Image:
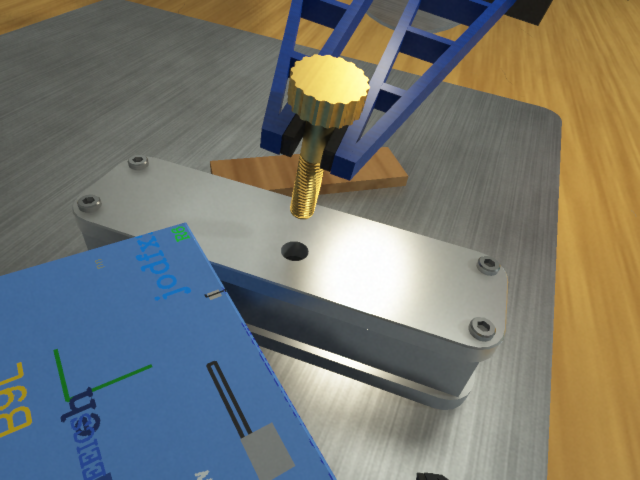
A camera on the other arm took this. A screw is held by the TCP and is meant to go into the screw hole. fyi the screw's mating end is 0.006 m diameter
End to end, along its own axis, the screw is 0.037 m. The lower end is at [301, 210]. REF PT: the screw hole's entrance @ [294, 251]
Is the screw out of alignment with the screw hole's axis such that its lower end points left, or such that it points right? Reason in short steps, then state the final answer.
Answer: Lower end at [301, 210]
30 mm back along its center line: [323, 111]
If it were straight, that would be at [311, 94]
The difference has a component of 12.6 px right
At about 5.14 px/mm, that's 12.6 / 5.14 = 2.5 mm
Its tail end leans asin(2.5 / 30) = 5° that way, so its lower end points left
Final answer: left
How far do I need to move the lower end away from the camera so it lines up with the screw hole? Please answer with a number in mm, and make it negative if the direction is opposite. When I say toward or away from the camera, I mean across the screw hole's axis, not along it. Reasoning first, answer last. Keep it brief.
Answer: Lower end at [301, 210], screw hole at [294, 251]
Gap along the axis ≈ 9.6 mm
Pushed straight in, it lands at [299, 239]
Its miss has a component of 12.1 px away from the camera
Scale that way ≈ 2.74 px/mm
Offset = 12.1 / 2.74 = 4.4 mm
Final answer: -4.4
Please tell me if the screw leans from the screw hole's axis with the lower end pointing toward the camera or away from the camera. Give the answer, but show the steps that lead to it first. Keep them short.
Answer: If it were straight, the screw would be seen about 50° from end-on
It's seen about 40° from end-on
Its tail end leans 50 - 40 = 10° toward the camera, so its lower end points away from the camera
Final answer: away
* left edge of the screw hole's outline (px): [280, 249]
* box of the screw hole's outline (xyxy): [280, 241, 308, 261]
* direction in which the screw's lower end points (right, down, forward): [-0.17, 0.58, 0.79]
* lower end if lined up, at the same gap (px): [297, 222]
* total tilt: 11 degrees
